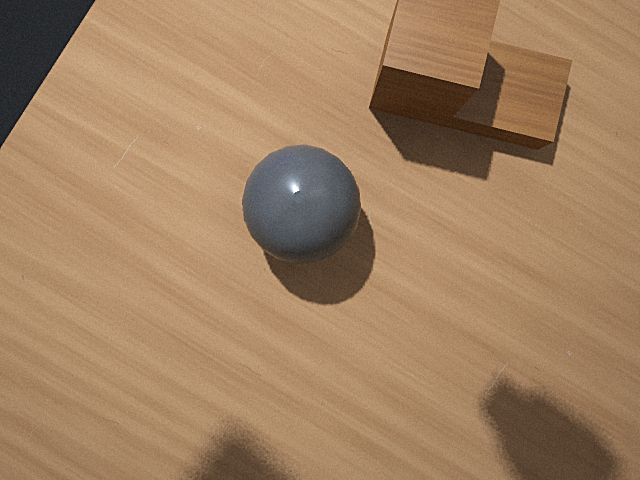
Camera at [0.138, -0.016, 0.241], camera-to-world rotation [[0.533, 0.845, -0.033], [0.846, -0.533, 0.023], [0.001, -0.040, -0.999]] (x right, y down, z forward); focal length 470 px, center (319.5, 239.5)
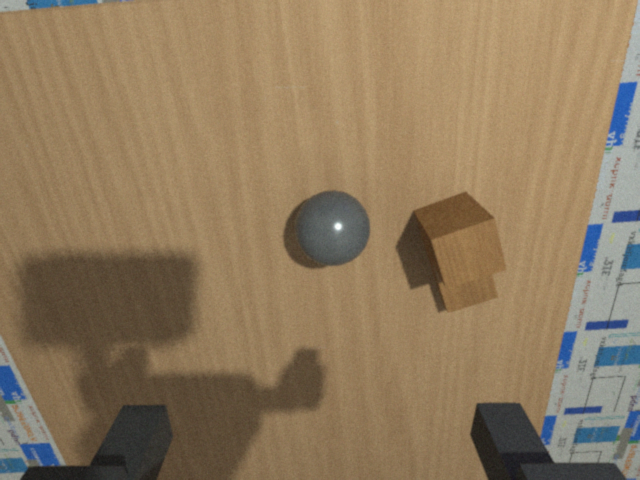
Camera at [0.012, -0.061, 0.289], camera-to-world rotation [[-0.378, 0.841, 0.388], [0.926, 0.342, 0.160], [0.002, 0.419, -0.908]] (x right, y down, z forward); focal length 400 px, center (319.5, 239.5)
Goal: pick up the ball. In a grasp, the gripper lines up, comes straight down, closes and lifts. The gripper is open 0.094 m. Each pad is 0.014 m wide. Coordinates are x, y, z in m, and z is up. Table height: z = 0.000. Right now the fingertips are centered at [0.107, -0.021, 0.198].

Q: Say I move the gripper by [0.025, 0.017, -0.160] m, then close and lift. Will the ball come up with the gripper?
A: No.
